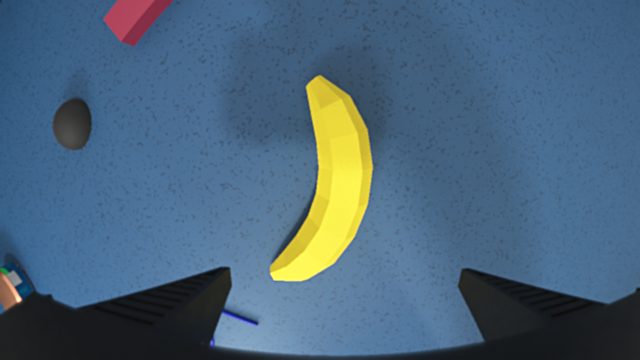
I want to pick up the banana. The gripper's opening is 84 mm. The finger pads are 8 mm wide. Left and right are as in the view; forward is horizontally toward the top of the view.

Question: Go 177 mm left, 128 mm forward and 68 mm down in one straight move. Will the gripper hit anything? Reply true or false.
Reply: false
